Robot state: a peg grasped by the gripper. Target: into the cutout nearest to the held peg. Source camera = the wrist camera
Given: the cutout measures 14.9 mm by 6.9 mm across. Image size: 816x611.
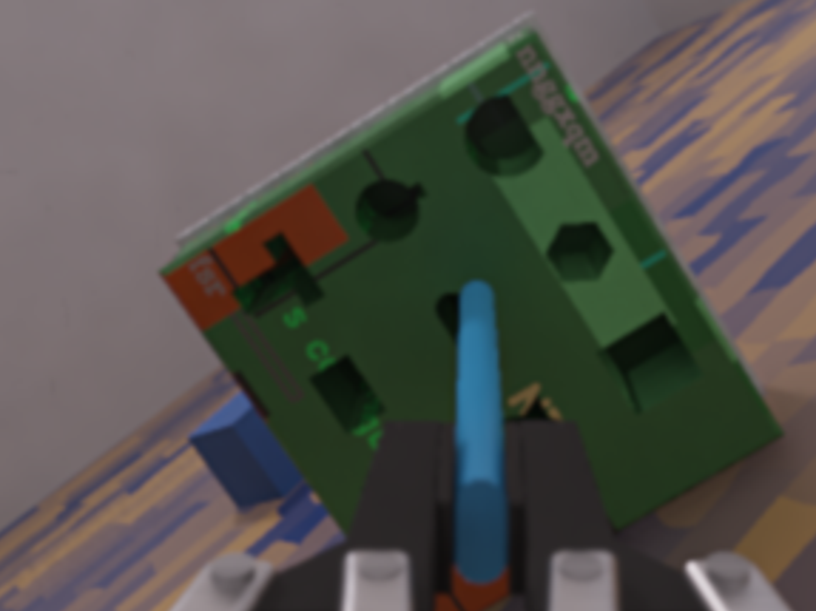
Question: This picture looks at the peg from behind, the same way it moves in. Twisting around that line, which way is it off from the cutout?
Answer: Clockwise.
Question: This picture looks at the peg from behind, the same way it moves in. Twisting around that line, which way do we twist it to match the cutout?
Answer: Counterclockwise.
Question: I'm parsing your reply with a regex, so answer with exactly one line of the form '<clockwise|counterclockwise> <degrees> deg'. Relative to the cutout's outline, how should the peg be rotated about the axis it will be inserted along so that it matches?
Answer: counterclockwise 32 deg
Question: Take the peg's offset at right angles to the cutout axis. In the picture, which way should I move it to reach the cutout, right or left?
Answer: left
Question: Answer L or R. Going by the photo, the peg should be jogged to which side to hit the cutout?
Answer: L
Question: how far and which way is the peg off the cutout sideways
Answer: 3.0 mm right
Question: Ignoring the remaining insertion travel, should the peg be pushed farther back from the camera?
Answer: Yes.
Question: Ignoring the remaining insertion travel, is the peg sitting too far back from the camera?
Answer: No.
